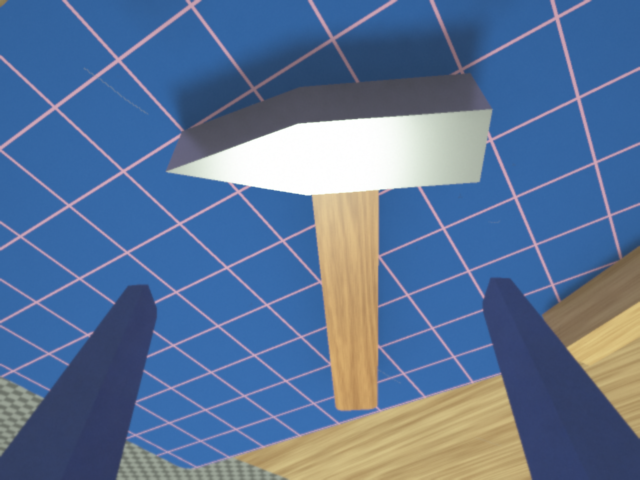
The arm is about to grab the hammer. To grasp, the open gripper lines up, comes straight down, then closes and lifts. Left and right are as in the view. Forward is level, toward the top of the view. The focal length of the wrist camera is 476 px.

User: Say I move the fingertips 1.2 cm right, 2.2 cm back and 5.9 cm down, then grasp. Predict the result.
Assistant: It's held firmly, and lifts cleanly.

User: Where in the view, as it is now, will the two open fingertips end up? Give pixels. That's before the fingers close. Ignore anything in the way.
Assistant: [241, 213] and [460, 209]

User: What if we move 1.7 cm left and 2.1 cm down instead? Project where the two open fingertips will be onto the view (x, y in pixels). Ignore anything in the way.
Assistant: [108, 237] and [400, 231]

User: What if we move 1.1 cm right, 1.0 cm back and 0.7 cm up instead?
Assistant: [202, 345] and [531, 338]

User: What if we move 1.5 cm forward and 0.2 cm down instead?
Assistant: [139, 243] and [498, 236]
